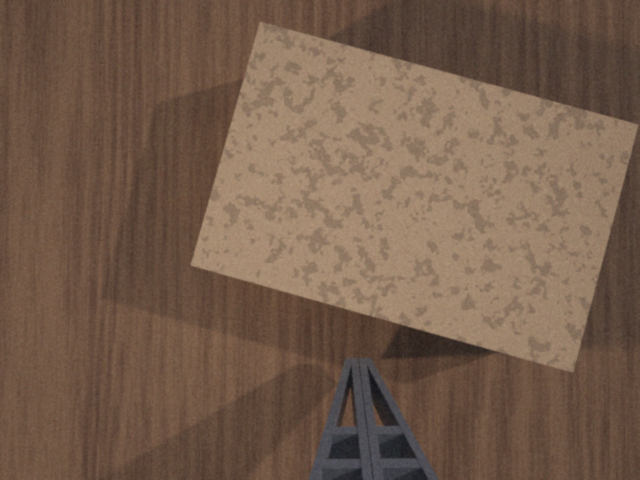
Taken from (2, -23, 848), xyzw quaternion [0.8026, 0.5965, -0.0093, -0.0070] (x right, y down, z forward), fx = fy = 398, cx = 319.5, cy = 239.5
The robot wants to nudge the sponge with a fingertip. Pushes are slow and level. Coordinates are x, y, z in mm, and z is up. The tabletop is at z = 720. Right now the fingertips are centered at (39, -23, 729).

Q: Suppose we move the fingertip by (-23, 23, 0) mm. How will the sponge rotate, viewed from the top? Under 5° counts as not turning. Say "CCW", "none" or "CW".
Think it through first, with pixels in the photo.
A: The push goes from (357, 369) to (407, 272).
In the photo, it goes mostly up.
The center of mass is at (403, 201).
The push's line passes right of the center of mass.
Pushing up, right of the center of mass, turns it counterclockwise.
Answer: CCW

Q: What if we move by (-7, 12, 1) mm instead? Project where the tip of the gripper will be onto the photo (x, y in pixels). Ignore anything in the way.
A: (389, 337)
